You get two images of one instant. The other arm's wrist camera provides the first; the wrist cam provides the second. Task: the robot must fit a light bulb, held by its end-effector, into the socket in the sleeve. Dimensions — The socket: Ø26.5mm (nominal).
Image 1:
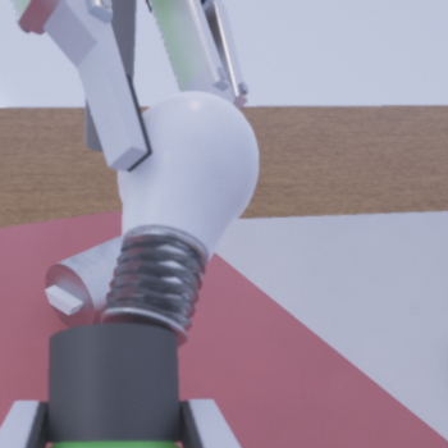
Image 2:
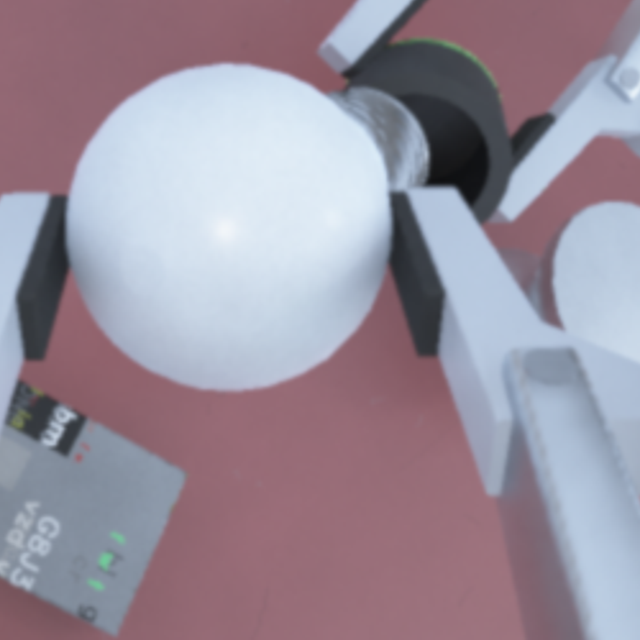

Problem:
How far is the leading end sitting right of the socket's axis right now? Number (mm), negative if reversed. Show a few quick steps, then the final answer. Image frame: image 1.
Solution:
Leading end at (142, 333), socket at (112, 341)
Gap along the axis ≈ 3.5 mm
Pushed straight in, it lands at (142, 345)
Its miss has a component of 29.7 px right
Scale that way ≈ 3.66 px/mm
Offset = 29.7 / 3.66 = 8.1 mm
So: +8.1
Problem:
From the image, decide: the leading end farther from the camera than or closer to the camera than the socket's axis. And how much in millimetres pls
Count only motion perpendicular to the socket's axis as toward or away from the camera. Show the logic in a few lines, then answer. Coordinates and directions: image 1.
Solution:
Image 1: leading end at (142, 333), socket at (112, 341)
Image 2: leading end at (361, 155), socket at (414, 163)
Let g be the gap along the axis, d the offset away from image 1's camera, and s the offset to the right in image 1
s ≈ 8.1 mm
In image 1 it looks 2.2 mm out along the axis: 0.97 g - 0.24 d + 0.01 s = 2.2
In image 2 it looks -0.5 mm out along the axis: 0.33 g + 0.68 d - 0.65 s = -0.5
Solving: g = 3.5 mm, d = 5.3 mm
So: Farther, 5.3 mm
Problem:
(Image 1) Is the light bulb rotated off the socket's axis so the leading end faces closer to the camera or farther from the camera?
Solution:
Closer
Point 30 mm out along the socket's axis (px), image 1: (111, 236)
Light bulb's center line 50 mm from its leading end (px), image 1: (183, 182)
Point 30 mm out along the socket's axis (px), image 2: (409, 228)
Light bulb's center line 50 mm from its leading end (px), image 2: (238, 219)
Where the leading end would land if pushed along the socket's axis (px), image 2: (363, 149)
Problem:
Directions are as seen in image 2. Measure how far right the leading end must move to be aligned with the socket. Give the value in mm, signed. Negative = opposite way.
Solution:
+9.7
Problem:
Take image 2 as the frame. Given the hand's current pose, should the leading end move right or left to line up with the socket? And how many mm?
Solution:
Right, 9.7 mm
